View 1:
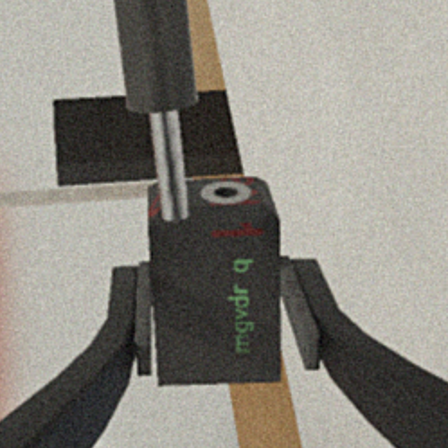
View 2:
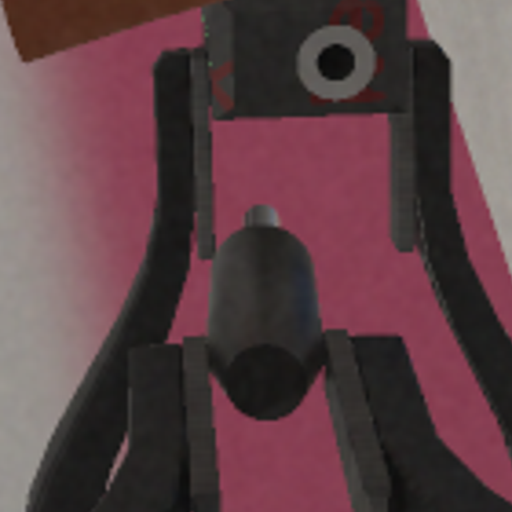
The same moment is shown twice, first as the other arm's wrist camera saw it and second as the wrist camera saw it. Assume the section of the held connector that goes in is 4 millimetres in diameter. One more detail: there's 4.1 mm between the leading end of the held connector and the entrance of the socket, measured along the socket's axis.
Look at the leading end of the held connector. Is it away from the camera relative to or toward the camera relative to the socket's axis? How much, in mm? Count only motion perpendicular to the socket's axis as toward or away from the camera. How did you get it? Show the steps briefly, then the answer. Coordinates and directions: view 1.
View 1: tip at [176, 219], socket at [226, 192]
View 2: tip at [261, 220], socket at [336, 62]
Let g be the gap along the axis, d the offset away from view 1's camera, and s the offset to the right in view 1
s ≈ -8.1 mm
In view 1 it looks -3.9 mm out along the axis: 0.9 g + 0.44 d + 0.02 s = -3.9
In view 2 it looks 12.8 mm out along the axis: 0.3 g - 0.87 d + 0.4 s = 12.8
Solving: g = 4.2 mm, d = -17.0 mm
=> toward, 17.0 mm

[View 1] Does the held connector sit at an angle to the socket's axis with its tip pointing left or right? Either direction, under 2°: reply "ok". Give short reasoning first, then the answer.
Tip at [176, 219]
30 mm back along its center line: [152, 21]
If it were straight, that would be at [166, 23]
The difference has a component of 14.4 px left
At about 7.19 px/mm, that's 14.4 / 7.19 = 2.0 mm
Its tail end leans asin(2.0 / 30) = 4° that way, so its tip points right
=> right

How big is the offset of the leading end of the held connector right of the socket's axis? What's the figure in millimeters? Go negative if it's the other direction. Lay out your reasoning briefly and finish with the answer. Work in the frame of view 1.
Tip at [176, 219], socket at [226, 192]
Gap along the axis ≈ 4.1 mm
Pushed straight in, it lands at [177, 243]
Its miss has a component of 50.3 px left
Scale that way ≈ 6.21 px/mm
Offset = 50.3 / 6.21 = 8.1 mm
=> -8.1

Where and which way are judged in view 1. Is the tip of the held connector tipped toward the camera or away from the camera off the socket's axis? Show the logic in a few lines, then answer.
If it were straight, the held connector would be seen about 62° from end-on
It's seen about 67° from end-on
Its tail end leans 67 - 62 = 5° away from the camera, so its tip points toward the camera
=> toward

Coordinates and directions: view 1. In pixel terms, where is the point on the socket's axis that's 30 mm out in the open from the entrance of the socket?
[221, 21]

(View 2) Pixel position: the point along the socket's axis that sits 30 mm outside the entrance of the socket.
[376, 154]

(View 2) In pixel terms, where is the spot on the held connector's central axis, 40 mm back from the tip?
[265, 360]

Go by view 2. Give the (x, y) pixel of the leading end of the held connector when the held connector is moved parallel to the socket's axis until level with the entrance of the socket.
[258, 206]
